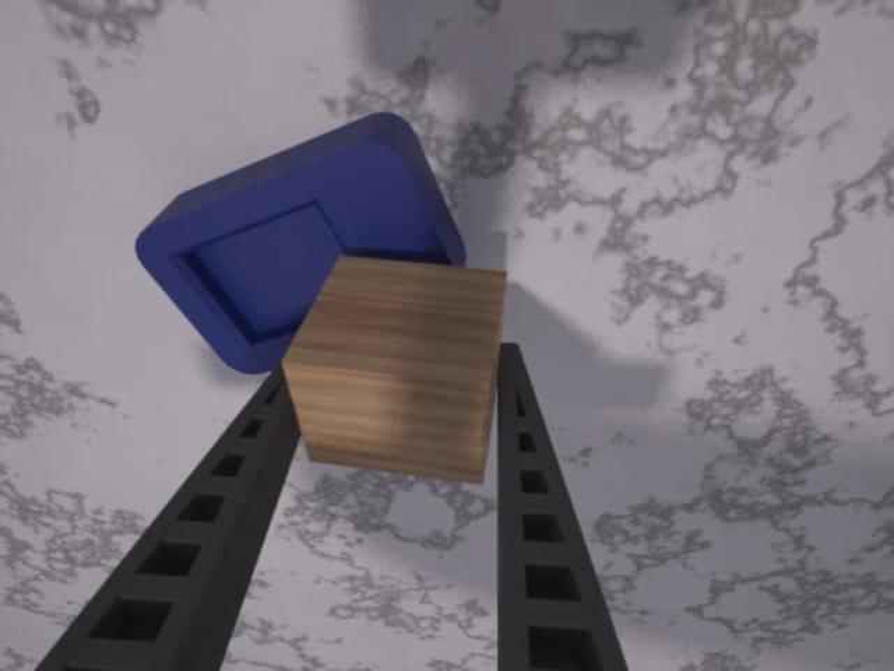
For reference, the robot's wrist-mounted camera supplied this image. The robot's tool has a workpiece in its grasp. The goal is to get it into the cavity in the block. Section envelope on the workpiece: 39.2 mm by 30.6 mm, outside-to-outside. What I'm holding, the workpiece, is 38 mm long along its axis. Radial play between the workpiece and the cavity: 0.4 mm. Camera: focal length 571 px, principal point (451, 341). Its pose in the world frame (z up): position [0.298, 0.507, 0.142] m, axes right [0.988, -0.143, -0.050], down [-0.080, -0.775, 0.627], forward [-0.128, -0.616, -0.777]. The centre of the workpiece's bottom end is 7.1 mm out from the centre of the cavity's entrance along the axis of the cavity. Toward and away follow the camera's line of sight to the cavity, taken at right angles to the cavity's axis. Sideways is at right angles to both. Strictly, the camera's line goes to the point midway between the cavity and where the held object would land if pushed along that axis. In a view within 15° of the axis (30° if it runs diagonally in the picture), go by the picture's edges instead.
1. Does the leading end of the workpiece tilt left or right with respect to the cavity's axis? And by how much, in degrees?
Right, 5°
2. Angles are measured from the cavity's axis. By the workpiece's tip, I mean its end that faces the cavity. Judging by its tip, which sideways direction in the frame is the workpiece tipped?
Right
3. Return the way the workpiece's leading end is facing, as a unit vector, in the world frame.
[0.12, 0.04, -0.99]
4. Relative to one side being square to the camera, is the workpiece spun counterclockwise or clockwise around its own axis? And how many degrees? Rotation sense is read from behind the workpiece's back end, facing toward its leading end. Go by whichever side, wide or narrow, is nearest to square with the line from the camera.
Counterclockwise, 15°
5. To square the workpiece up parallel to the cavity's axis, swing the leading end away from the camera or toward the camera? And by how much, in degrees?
Away, 5°
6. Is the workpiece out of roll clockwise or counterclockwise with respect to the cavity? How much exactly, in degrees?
Clockwise, 22°
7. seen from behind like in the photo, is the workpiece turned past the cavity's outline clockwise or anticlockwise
clockwise
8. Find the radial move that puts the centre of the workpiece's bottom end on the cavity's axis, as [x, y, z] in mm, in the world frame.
[-38.0, 7.4, 0.0]
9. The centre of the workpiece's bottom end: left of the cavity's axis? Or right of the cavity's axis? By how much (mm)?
Right, 36.8 mm
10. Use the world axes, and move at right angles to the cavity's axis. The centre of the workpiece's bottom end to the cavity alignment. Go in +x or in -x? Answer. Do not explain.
-x
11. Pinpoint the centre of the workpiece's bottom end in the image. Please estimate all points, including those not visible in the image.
(425, 312)
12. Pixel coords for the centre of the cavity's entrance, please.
(278, 286)
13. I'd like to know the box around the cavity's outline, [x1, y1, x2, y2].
[177, 208, 374, 350]
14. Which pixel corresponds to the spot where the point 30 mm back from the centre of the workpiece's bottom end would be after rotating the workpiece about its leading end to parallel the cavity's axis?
(412, 398)
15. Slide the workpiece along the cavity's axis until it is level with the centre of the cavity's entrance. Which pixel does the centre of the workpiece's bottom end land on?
(427, 296)
